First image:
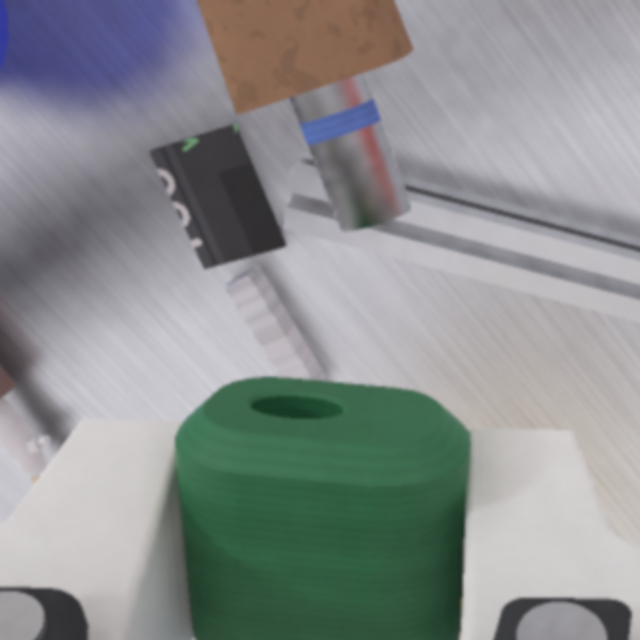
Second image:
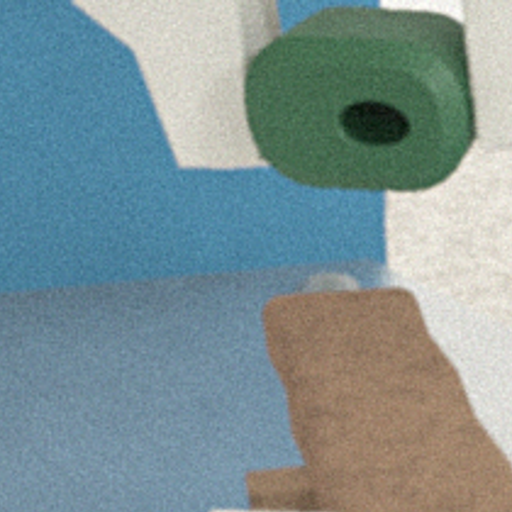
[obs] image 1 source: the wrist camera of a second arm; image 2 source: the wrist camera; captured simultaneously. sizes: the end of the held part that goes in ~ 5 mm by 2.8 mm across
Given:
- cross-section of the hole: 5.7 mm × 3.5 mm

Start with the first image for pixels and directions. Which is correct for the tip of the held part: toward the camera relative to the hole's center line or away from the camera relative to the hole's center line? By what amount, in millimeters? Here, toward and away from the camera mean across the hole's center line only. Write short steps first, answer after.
The first image: tip at (376, 220), hole at (297, 404)
The second image: tip at (327, 289), hole at (373, 124)
Let g be the gap along the axis, d the offset away from the first image's camera, and s the offset to the right in the first image
s ≈ 5.1 mm
In the first image it looks 11.9 mm out along the axis: 0.91 g + 0.41 d - 0.02 s = 11.9
In the second image it looks 5.6 mm across the axis (right is positive): 0.85 d - 0.53 s = 5.6
Solving: g = 8.8 mm, d = 9.8 mm
=> away, 9.8 mm
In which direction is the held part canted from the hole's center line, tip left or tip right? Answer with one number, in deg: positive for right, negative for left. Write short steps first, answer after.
Tip at (376, 220)
10 mm back along its center line: (318, 64)
If it were straight, that would be at (377, 56)
The difference has a component of 58.8 px left
At about 16.57 px/mm, that's 58.8 / 16.57 = 3.5 mm
Its rear end leans asin(3.5 / 10) = 20° that way, so its tip points right
=> 20
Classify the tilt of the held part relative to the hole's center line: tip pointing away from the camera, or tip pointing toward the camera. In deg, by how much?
toward, 4°
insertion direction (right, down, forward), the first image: [-0.06, 0.86, 0.50]
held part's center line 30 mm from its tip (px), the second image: (392, 441)
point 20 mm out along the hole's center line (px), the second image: (310, 193)
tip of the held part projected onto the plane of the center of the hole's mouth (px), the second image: (352, 255)
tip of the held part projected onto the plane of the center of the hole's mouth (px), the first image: (376, 345)
